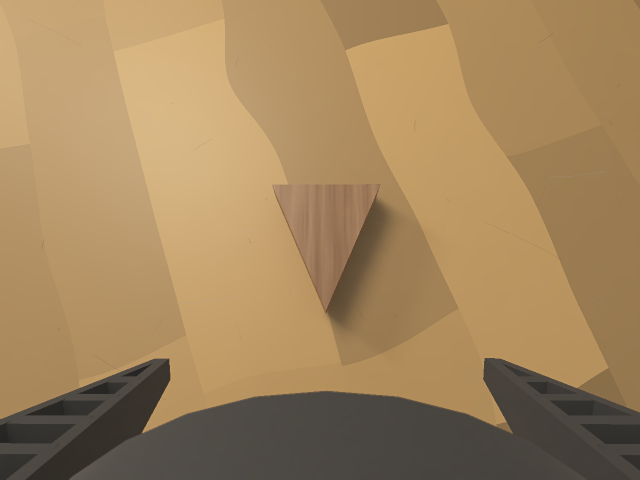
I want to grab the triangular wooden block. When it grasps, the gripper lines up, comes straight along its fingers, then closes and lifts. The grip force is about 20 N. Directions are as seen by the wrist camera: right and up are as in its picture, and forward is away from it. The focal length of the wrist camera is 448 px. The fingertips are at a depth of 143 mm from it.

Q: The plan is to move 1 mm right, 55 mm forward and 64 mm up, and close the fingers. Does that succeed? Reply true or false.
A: false
